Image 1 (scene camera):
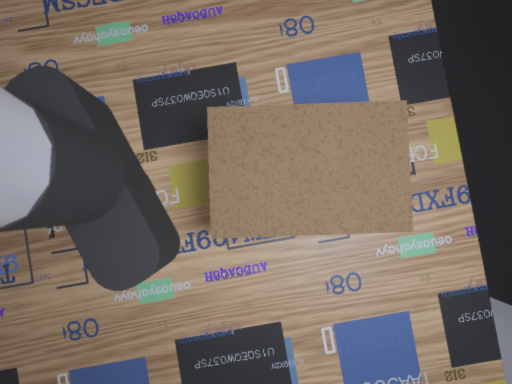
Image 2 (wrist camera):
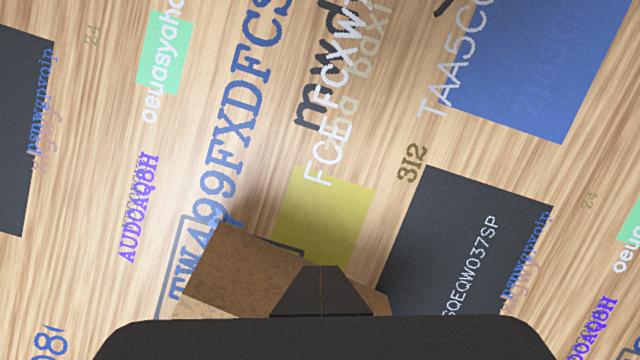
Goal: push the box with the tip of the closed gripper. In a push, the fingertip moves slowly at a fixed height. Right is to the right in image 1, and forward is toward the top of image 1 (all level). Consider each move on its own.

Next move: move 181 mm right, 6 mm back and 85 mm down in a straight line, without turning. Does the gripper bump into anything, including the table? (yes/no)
yes

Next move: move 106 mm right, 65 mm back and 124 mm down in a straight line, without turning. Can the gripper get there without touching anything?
No.

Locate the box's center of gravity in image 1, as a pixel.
(302, 173)

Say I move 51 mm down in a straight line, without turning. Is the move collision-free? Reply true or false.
true

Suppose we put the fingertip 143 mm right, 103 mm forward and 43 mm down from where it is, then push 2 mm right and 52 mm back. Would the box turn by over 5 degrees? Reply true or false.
false

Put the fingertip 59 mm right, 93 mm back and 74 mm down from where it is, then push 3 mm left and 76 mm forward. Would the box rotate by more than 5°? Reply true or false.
true

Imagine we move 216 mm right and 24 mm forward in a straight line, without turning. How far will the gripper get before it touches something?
All the way

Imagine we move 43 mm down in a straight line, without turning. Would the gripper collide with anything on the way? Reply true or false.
false

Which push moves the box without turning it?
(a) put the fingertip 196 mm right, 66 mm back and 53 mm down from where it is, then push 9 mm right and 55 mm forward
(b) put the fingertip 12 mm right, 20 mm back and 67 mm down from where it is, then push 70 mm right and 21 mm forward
(b)
